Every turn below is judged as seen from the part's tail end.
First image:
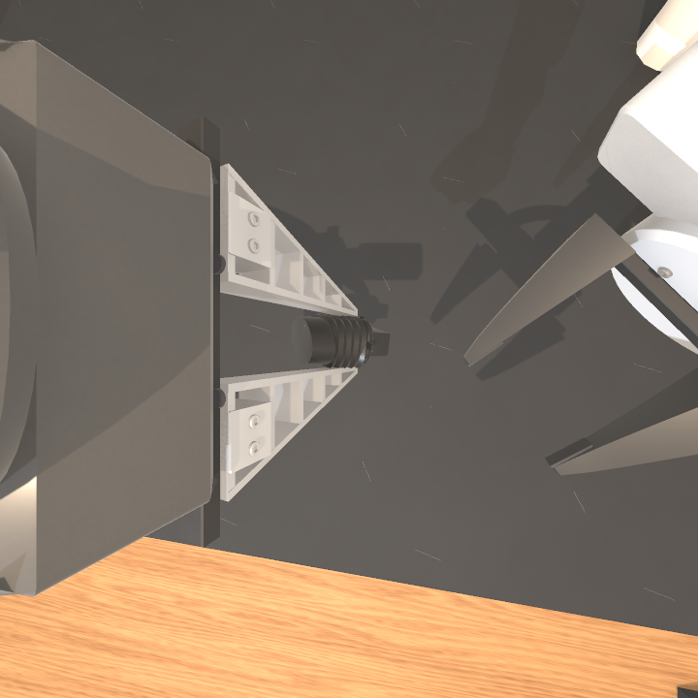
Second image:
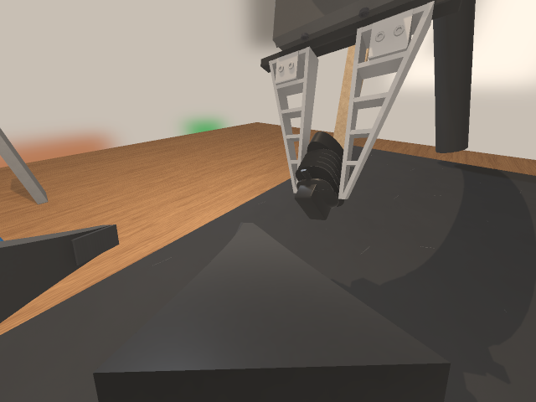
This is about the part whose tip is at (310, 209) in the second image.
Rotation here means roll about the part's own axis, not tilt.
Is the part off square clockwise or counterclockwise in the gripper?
clockwise
